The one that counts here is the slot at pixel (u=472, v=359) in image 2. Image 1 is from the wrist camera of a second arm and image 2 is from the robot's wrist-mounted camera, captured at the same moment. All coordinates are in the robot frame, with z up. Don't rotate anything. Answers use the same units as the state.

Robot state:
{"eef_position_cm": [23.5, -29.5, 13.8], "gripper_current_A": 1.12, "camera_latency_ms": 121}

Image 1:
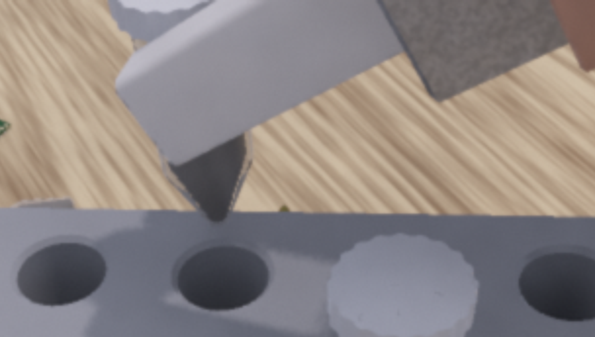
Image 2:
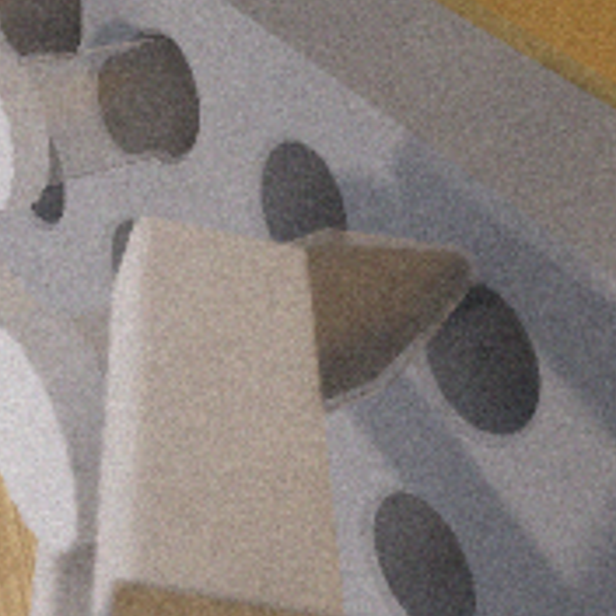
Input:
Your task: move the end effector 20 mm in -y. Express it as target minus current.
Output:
[0.0, -2.0, 0.0]
